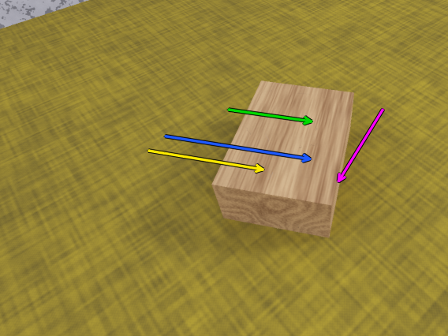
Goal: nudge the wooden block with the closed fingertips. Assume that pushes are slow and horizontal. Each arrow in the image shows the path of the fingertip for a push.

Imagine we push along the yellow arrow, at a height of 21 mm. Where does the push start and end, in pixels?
From (148, 150) to (262, 169)

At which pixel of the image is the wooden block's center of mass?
(292, 152)

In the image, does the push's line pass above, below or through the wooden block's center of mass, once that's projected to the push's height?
Below it

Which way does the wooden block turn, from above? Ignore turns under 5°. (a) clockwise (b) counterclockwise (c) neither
b
